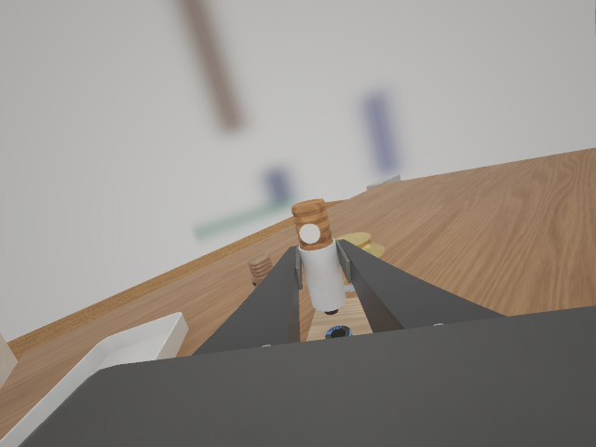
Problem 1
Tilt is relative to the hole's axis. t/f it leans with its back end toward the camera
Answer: true
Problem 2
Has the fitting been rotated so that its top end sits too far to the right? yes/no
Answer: yes
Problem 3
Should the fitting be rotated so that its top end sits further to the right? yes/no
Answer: no
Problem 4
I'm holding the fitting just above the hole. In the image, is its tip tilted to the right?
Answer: No
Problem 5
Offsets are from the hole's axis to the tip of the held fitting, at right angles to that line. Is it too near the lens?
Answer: No
